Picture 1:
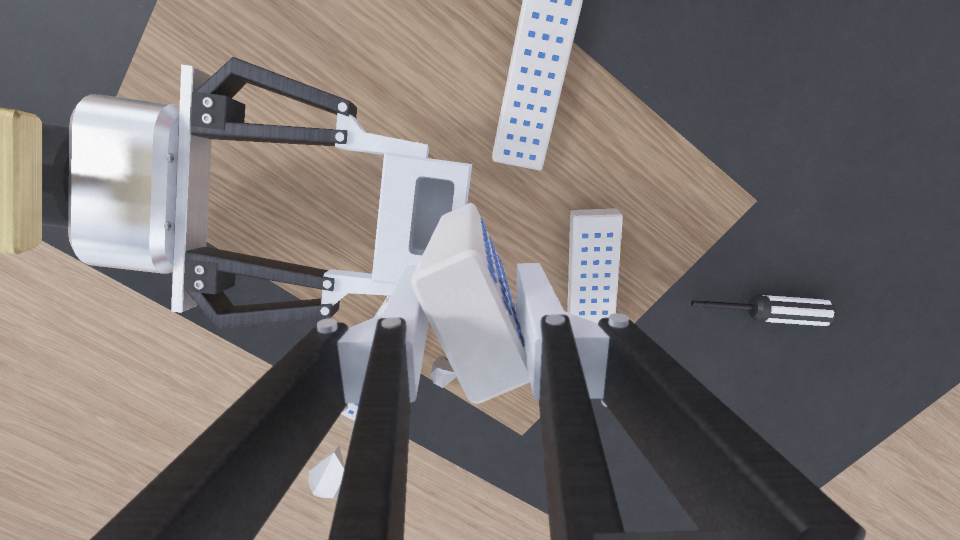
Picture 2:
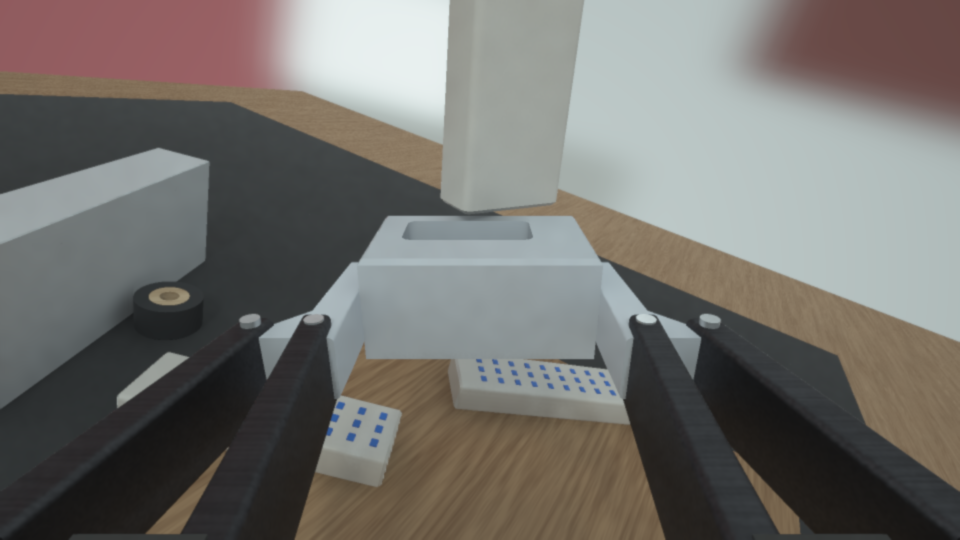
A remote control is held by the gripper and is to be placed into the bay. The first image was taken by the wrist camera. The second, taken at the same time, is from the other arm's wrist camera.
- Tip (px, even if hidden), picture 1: (472, 244)
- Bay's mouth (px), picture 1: (431, 217)
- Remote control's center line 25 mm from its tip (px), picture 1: (472, 253)
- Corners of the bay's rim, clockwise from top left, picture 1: (416, 175), (455, 180), (446, 258), (407, 253)
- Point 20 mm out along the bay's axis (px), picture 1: (429, 219)
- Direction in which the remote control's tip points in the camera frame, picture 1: [-0.02, -0.22, 0.97]
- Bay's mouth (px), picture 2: (468, 229)
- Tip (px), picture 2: (499, 203)
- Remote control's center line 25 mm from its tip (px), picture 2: (505, 133)
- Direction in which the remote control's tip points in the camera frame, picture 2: [-0.08, 0.91, 0.40]
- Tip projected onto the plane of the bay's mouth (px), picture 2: (498, 210)
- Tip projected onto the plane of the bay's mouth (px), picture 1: (472, 243)
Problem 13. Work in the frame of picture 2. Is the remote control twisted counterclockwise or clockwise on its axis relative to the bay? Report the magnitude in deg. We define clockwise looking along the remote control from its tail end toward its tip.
Counterclockwise, 32°
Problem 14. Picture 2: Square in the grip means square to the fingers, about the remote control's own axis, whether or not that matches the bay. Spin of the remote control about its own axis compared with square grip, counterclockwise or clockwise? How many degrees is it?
Counterclockwise, 24°
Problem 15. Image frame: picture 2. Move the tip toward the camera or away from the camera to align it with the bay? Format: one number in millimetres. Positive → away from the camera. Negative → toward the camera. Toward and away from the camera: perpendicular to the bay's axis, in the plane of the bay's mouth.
-23
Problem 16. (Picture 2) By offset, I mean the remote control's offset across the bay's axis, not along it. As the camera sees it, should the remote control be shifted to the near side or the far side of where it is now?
the near side
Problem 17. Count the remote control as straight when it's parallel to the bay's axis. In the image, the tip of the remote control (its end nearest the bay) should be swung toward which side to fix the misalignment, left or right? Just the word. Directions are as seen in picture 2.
right
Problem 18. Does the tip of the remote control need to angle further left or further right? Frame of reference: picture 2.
Further right
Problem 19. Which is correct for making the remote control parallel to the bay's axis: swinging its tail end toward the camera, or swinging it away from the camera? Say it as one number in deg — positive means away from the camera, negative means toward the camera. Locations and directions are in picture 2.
1
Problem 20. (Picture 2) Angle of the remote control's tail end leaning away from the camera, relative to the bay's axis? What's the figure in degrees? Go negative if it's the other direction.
-1
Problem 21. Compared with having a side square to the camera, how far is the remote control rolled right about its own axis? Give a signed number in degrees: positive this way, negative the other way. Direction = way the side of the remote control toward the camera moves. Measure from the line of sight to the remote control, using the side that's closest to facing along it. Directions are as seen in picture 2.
35
